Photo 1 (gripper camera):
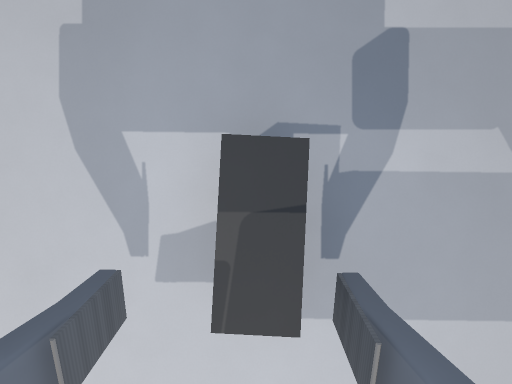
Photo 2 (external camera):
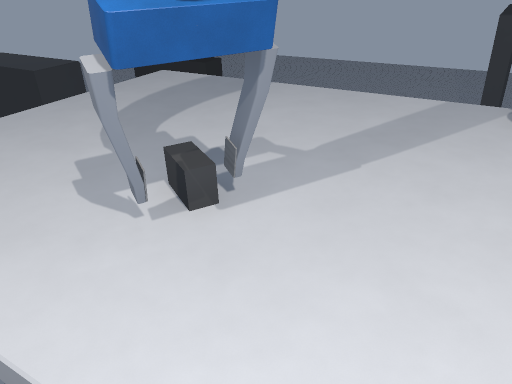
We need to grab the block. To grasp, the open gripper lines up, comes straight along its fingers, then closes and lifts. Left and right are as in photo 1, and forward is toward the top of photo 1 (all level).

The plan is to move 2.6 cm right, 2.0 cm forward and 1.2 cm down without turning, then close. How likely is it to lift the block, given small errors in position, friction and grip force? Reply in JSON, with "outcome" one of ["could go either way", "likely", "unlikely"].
{"outcome": "likely"}
